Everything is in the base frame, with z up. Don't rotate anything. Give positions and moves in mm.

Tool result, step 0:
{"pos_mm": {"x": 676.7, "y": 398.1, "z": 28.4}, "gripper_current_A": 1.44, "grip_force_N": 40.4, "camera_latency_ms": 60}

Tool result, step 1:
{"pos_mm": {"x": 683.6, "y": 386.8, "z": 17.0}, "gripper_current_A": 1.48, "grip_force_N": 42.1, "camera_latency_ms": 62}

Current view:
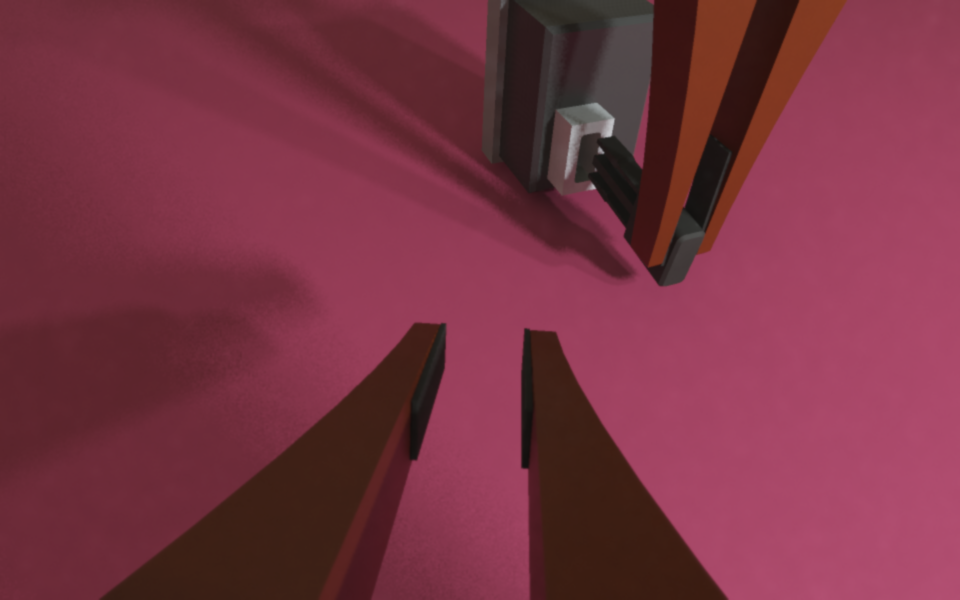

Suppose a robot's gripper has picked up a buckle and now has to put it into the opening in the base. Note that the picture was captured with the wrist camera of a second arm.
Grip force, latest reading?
42.1 N

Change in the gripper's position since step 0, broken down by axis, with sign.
{"x": 6.9, "y": -11.3, "z": -11.4}
